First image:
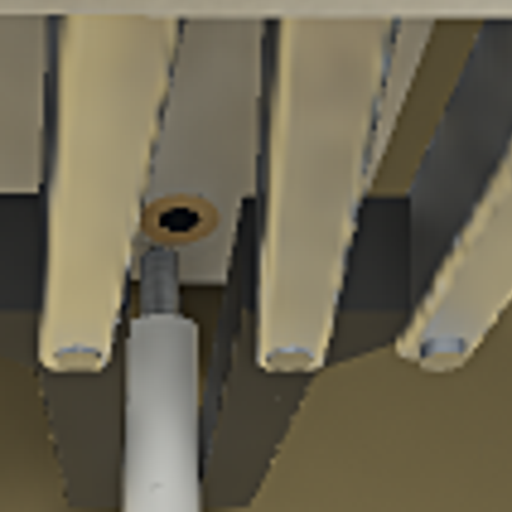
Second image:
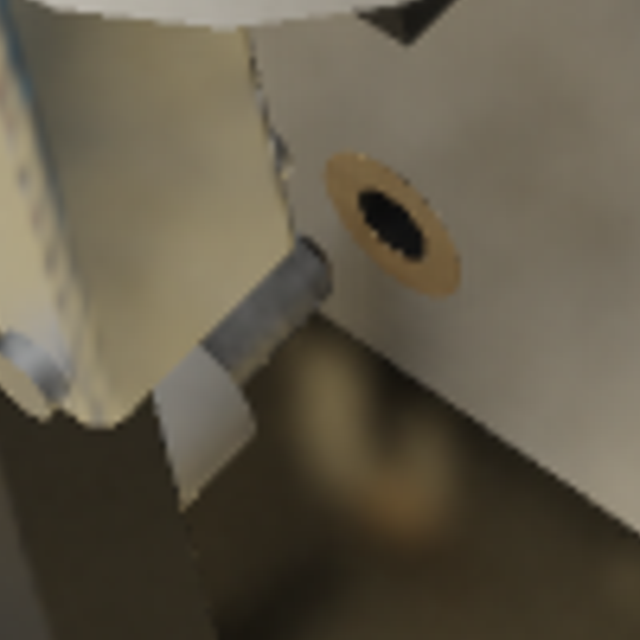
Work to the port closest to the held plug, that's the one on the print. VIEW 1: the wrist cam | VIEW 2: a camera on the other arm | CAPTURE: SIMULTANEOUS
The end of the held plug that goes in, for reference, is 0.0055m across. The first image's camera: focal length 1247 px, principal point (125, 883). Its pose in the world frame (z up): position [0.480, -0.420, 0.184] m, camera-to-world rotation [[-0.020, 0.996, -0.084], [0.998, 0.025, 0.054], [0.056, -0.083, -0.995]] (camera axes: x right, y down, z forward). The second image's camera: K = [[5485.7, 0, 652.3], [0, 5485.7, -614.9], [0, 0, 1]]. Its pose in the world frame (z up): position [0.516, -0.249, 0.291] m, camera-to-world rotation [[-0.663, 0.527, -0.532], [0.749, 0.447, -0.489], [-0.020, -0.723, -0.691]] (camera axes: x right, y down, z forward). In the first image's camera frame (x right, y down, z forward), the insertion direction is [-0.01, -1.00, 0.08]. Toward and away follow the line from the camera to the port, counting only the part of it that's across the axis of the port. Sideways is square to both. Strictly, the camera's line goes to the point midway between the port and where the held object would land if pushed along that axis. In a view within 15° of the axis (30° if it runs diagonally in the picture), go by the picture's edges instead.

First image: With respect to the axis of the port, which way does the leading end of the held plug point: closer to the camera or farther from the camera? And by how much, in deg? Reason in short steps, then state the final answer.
If it were straight, the held plug would be seen about 58° from end-on
It's seen about 63° from end-on
Its rear end leans 63 - 58 = 5° farther from the camera, so its leading end points closer to the camera
So: Closer, 5°
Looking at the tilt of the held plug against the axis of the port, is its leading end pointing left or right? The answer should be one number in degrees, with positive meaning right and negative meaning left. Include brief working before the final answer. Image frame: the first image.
Leading end at (160, 253)
30 mm back along its center line: (161, 467)
If it were straight, that would be at (163, 460)
The difference has a component of 2.2 px left
At about 7.18 px/mm, that's 2.2 / 7.18 = 0.3 mm
Its rear end leans asin(0.3 / 30) = 1° that way, so its leading end points right
So: 1
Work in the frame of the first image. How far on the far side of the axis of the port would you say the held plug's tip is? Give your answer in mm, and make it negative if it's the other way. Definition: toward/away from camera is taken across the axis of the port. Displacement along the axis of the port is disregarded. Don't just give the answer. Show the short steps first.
The first image: leading end at (160, 253), port at (179, 219)
The second image: leading end at (309, 253), port at (392, 224)
Let g be the gap along the axis, d the offset away from the first image's camera, and s the offset to the right in the first image
s ≈ -2.7 mm
In the first image it looks 4.0 mm out along the axis: 0.84 g + 0.54 d = 4.0
In the second image it looks -2.2 mm across the axis (down is positive): 0.57 d + 0.82 s = -2.2
Solving: g = 4.7 mm, d = 0.0 mm
So: 0.0
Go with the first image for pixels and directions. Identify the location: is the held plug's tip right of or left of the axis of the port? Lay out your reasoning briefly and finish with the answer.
Leading end at (160, 253), port at (179, 219)
Gap along the axis ≈ 4.7 mm
Pushed straight in, it lands at (159, 221)
Its miss has a component of 19.5 px left
Scale that way ≈ 7.13 px/mm
Offset = 19.5 / 7.13 = 2.7 mm
So: Left
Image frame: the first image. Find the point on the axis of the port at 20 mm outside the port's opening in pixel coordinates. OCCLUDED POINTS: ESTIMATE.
(181, 356)
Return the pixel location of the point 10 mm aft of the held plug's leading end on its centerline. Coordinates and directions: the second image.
(201, 363)
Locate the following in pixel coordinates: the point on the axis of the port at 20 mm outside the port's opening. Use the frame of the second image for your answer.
(172, 430)
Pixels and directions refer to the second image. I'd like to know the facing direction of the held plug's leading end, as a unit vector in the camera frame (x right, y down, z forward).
[0.64, -0.60, 0.49]
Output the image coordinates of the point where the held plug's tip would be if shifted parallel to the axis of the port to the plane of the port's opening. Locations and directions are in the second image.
(360, 206)
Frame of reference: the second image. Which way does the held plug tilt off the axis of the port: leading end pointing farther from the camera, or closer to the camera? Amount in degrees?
Closer, 4°
